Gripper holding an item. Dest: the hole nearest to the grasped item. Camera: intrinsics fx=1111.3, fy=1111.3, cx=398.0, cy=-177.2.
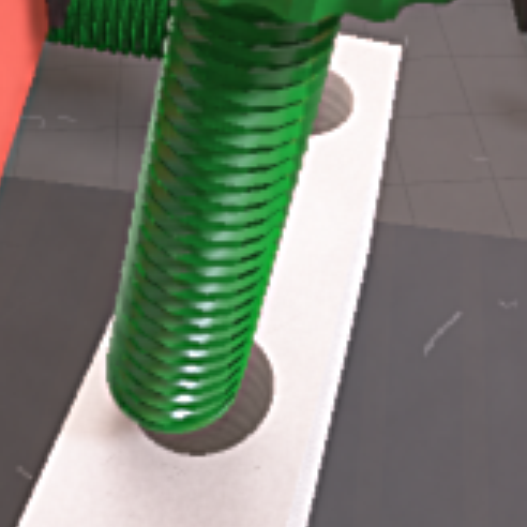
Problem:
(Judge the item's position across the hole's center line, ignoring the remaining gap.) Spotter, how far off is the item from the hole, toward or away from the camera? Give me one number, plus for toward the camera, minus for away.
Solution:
+1.1 mm

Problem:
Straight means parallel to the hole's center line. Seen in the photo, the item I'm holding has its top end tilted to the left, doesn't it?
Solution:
No

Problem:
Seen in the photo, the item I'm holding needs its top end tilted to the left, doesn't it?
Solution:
Yes

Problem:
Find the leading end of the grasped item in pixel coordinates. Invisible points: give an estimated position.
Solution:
[174, 371]

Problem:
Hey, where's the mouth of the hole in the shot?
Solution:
[202, 385]

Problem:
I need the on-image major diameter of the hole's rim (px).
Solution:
147 px

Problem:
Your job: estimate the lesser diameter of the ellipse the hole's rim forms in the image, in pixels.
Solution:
131 px

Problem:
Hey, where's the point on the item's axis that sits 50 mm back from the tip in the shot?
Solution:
[233, 114]

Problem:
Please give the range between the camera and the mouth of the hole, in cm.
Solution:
18.5 cm

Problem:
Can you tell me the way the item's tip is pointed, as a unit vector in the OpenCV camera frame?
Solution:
[-0.24, 0.86, 0.46]

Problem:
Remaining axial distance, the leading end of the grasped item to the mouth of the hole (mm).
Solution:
4.9 mm

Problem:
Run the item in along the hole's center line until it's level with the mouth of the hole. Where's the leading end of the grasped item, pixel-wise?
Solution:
[173, 392]
